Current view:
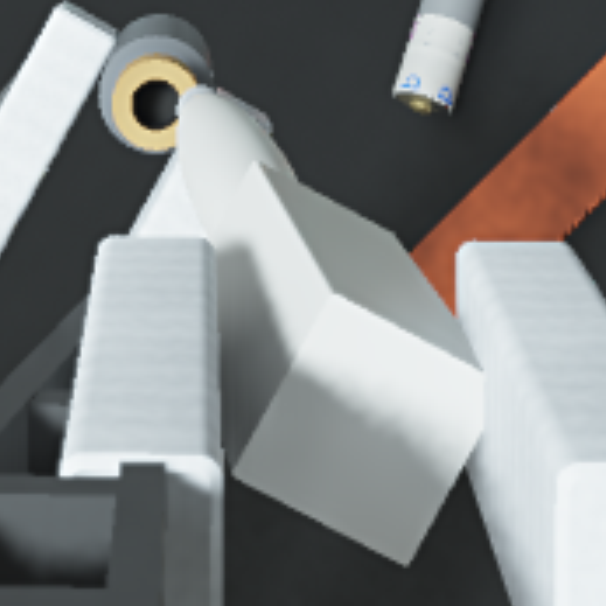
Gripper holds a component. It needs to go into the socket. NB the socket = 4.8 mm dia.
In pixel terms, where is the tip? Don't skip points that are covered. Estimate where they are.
(200, 108)

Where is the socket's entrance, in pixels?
(156, 104)

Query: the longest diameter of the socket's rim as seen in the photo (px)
52 px

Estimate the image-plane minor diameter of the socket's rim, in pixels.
51 px

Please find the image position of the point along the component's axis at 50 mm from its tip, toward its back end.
(291, 282)

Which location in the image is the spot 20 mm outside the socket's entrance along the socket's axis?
(153, 134)

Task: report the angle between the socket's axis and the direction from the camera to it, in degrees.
7°

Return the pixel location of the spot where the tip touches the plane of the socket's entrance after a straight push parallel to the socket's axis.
(200, 105)

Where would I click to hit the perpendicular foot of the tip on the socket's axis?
(155, 108)

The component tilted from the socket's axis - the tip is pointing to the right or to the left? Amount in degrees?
left, 6°

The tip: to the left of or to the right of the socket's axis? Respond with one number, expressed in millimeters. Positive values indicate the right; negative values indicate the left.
+4

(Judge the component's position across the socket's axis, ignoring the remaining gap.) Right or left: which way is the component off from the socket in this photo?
It's off to the right.

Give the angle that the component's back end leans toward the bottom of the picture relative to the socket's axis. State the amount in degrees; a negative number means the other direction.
+6

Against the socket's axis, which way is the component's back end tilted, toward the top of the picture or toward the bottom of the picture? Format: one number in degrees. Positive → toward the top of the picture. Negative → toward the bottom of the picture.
-6

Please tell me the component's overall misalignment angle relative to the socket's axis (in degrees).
9°
